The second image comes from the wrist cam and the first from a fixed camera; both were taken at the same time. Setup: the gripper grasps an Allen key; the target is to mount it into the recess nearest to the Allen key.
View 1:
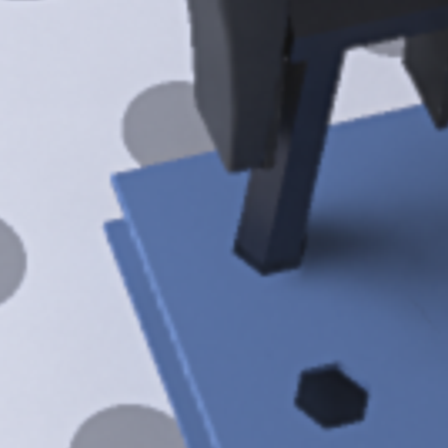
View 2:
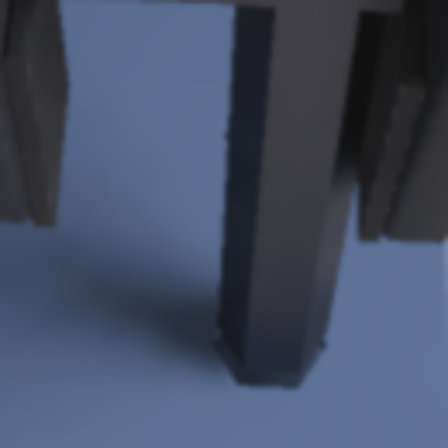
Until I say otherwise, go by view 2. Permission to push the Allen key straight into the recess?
Yes. It's lined up and straight, so slide it straight in.
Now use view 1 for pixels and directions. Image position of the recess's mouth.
(270, 243)
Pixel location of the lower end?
(269, 236)
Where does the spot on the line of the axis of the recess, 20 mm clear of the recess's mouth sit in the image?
(288, 157)
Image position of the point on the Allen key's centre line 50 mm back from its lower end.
(320, 7)
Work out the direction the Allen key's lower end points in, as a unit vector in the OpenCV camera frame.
[-0.03, 0.56, 0.83]
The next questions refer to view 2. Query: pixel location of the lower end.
(271, 334)
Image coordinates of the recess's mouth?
(268, 342)
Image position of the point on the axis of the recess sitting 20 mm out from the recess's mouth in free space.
(285, 215)
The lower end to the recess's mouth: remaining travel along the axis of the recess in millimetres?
1.7 mm
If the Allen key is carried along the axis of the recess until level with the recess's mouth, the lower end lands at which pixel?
(270, 343)
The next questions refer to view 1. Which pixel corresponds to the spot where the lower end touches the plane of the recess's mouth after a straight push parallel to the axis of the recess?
(268, 243)
